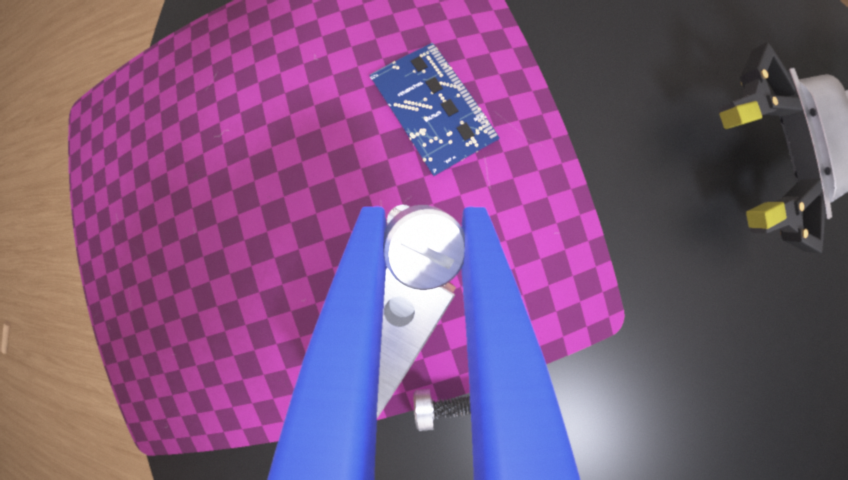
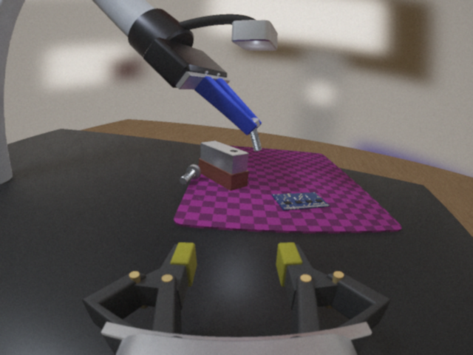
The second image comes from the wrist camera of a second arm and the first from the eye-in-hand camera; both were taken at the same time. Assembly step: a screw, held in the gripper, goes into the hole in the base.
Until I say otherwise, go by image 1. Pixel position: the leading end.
(402, 220)
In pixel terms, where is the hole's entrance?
(399, 311)
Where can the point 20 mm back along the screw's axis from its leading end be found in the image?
(413, 235)
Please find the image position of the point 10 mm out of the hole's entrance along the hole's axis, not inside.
(397, 316)
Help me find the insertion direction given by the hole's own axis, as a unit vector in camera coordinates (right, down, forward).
[0.00, 0.04, 1.00]
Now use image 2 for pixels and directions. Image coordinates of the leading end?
(257, 149)
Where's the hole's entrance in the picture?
(233, 151)
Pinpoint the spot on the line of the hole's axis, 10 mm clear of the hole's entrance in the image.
(234, 143)
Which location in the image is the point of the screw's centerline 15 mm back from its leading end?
(254, 137)
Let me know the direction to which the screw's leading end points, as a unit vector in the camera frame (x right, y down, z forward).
[0.27, 0.85, 0.45]
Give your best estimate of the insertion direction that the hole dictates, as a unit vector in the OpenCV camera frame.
[-0.07, 0.93, 0.37]
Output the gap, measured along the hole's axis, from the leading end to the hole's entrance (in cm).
0.67
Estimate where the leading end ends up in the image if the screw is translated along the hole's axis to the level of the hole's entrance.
(257, 155)
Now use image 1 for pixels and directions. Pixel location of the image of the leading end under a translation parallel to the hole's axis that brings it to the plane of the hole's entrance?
(403, 222)
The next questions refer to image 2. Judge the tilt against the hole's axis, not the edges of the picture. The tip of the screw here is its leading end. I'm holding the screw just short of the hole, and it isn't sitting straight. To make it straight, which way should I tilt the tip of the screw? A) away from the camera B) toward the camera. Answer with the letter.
B
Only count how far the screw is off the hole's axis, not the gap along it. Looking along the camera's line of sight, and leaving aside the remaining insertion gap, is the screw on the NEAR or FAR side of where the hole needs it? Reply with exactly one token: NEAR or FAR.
NEAR
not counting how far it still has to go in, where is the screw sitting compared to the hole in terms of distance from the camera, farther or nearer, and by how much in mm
nearer, 9.0 mm
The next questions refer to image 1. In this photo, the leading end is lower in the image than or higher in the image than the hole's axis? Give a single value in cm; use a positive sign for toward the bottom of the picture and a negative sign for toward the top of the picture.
-2.99
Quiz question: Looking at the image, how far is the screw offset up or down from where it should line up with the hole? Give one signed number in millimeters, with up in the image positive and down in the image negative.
+29.9 mm
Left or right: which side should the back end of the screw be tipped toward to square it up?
Left
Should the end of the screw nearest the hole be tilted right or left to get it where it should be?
right
